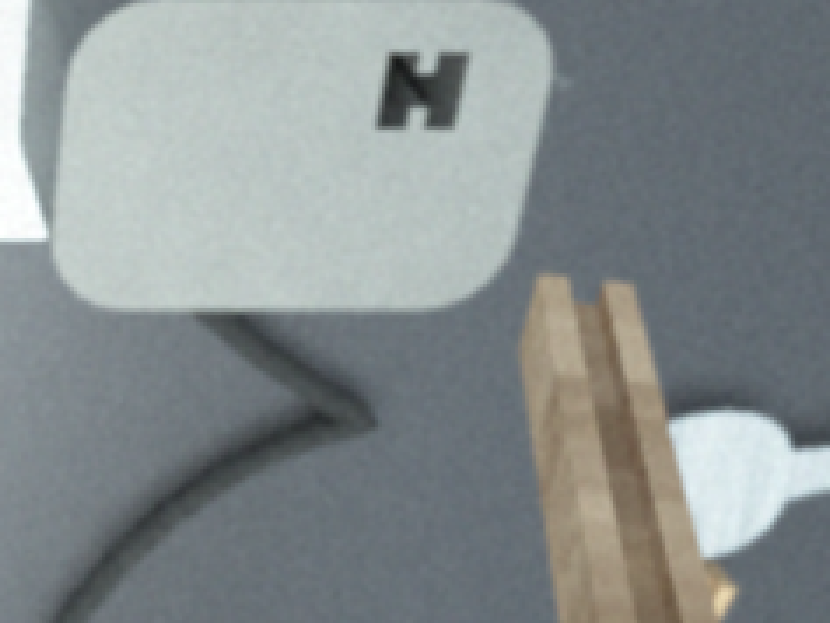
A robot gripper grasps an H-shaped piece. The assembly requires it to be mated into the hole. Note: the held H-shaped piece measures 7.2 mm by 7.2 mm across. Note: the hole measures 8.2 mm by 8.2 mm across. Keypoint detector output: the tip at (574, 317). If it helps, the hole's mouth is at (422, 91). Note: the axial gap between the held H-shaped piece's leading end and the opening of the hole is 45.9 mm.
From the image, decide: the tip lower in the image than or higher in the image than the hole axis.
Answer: Lower

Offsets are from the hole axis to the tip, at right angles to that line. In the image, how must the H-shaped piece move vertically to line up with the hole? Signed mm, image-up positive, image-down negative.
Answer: +2.1 mm

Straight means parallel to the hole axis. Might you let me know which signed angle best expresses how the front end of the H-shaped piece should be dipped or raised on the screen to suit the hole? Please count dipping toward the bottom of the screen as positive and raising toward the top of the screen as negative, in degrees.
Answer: +2°

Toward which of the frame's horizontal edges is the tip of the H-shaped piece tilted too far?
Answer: Toward the top edge

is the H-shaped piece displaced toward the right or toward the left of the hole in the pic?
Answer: toward the left

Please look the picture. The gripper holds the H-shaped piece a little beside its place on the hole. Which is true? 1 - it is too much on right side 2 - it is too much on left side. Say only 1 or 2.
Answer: 2

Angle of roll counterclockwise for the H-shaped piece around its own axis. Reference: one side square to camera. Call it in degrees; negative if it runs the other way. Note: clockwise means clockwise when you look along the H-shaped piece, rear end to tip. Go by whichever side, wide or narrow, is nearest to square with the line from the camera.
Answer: -22

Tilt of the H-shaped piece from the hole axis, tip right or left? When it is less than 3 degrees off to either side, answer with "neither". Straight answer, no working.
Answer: Right
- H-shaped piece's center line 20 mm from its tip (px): (600, 447)
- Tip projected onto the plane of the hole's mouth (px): (410, 110)
